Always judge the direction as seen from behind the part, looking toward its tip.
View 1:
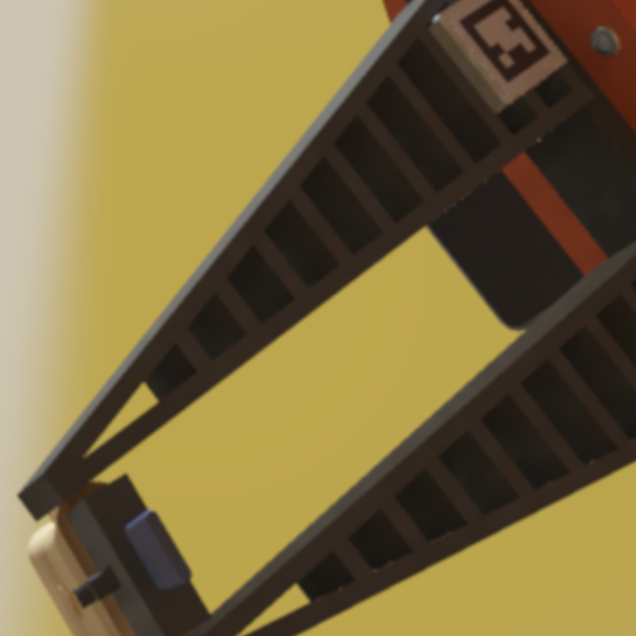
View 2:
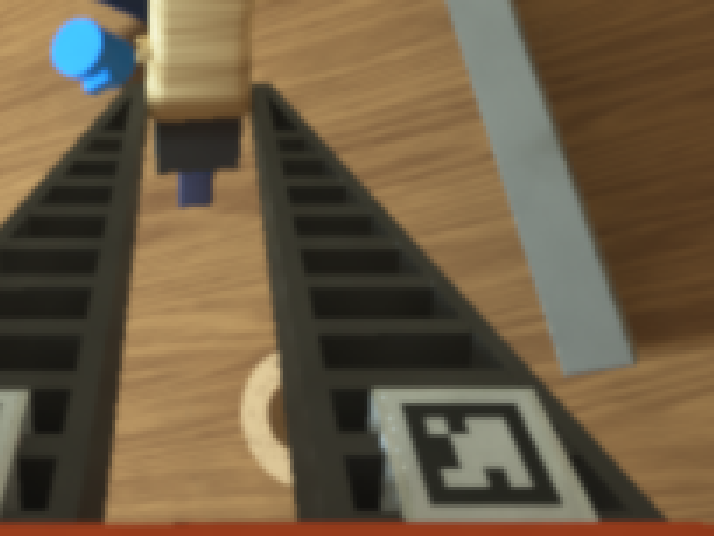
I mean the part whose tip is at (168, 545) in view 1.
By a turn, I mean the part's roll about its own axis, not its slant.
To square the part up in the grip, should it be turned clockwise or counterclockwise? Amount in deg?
clockwise, 7 degrees

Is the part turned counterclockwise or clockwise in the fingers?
counterclockwise
